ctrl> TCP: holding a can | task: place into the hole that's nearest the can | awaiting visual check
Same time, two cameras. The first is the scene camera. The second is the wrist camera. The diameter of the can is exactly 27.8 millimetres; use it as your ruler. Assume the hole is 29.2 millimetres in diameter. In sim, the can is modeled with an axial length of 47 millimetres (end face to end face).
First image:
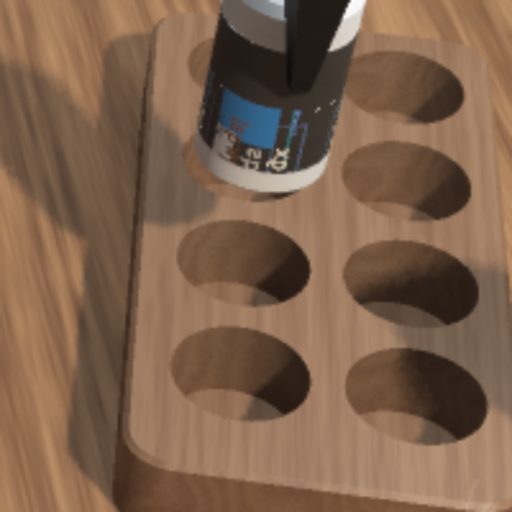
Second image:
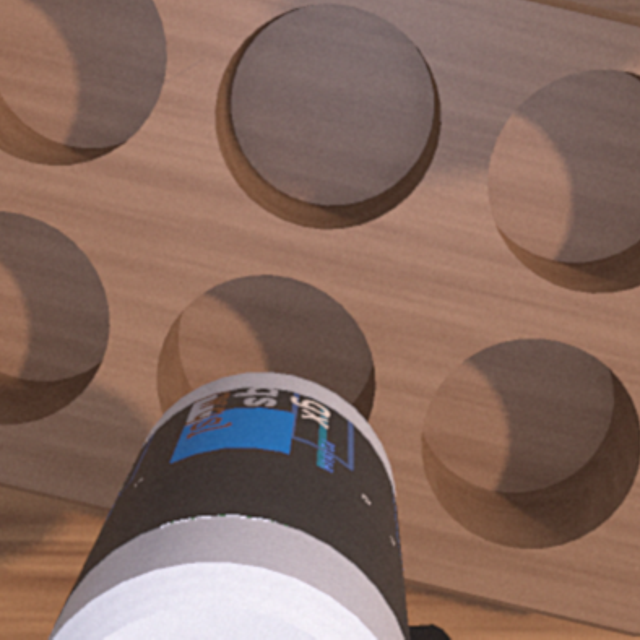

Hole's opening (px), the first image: [243, 262]
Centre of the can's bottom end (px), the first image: [258, 157]
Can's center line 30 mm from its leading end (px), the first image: [283, 44]
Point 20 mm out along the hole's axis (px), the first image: [256, 191]
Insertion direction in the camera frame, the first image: [-0.01, 0.78, 0.62]
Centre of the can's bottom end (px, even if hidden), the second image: [264, 493]
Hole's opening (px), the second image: [265, 382]
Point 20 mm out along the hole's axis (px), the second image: [250, 437]
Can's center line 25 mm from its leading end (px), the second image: [243, 609]
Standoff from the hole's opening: 31.5 mm
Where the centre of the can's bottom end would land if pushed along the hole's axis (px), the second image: [285, 395]
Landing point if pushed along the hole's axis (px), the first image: [237, 270]
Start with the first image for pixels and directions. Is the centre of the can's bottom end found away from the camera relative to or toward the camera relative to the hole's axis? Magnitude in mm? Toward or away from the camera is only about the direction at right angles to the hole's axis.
Toward, 3.0 mm
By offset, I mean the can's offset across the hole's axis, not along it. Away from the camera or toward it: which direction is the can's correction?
Away from the camera.
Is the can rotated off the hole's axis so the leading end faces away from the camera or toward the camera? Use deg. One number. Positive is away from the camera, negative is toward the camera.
1
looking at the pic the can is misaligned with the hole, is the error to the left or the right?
to the left
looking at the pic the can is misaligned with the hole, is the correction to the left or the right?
to the right
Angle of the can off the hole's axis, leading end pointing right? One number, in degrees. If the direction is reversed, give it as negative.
-1
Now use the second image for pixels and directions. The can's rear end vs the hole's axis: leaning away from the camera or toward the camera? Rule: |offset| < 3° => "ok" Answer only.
ok
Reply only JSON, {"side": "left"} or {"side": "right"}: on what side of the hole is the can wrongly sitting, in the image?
{"side": "right"}
